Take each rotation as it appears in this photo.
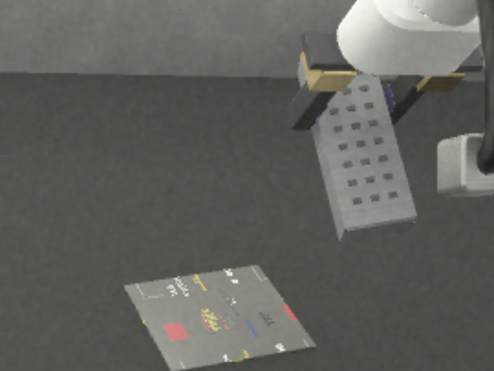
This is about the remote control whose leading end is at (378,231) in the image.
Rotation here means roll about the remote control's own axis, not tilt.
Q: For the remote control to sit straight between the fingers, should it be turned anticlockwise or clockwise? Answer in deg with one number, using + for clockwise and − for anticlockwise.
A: 18
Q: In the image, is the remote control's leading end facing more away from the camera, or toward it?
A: toward
